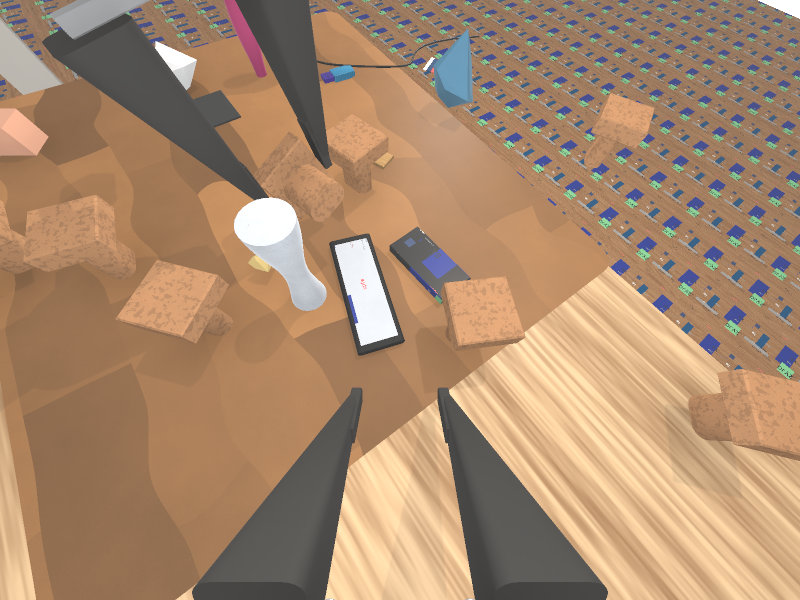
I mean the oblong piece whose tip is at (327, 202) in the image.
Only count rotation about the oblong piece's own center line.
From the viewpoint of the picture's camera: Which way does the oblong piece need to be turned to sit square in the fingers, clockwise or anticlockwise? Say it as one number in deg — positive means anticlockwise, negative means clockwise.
-14

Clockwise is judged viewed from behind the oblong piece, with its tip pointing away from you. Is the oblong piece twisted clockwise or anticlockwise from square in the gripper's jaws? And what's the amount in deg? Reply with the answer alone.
14 deg clockwise

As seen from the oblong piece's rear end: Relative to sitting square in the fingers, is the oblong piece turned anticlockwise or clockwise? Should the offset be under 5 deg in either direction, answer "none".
Clockwise

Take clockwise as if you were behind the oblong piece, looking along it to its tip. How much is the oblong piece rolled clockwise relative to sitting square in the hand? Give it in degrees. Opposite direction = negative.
14
